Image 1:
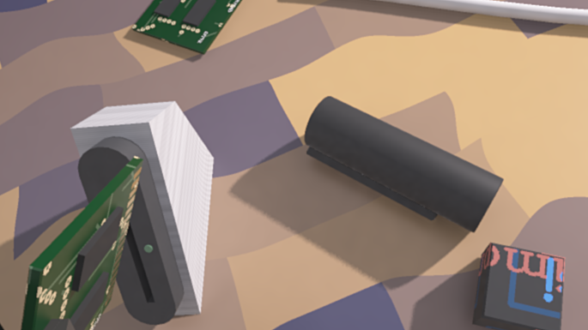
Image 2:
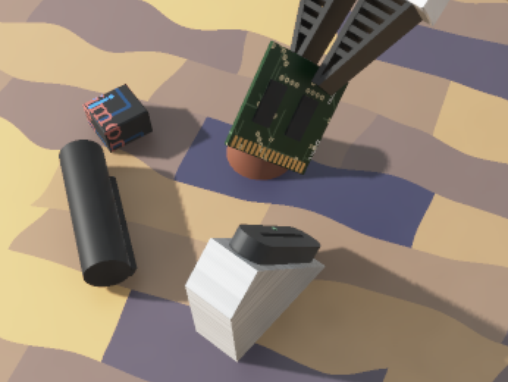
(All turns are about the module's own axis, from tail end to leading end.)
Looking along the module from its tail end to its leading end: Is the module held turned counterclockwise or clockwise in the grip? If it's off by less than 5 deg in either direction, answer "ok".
clockwise
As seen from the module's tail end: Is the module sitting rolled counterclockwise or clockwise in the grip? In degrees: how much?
26.2 deg clockwise
